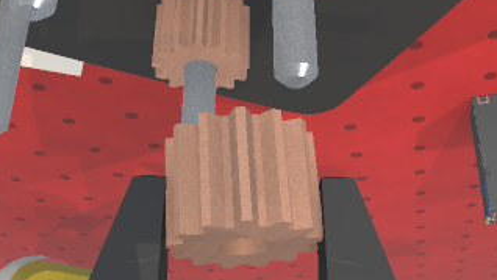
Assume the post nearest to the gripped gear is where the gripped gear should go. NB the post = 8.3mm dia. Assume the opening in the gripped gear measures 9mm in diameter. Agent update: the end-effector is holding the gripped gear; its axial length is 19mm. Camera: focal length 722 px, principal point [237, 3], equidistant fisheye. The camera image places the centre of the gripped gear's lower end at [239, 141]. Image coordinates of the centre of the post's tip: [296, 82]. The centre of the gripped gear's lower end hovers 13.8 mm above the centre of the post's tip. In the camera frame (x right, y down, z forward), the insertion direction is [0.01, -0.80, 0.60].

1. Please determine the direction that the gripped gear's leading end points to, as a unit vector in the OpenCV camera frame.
[-0.05, -0.80, 0.60]
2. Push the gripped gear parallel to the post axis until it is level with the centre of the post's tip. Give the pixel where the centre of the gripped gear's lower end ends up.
[239, 74]
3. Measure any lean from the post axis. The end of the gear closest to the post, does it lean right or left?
It leans left.
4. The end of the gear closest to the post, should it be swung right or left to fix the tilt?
It should be swung right.
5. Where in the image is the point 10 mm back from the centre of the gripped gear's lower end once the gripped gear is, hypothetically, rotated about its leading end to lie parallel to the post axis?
[238, 195]
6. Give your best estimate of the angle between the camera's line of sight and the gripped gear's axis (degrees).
64
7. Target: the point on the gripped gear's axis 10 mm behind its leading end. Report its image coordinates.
[242, 195]
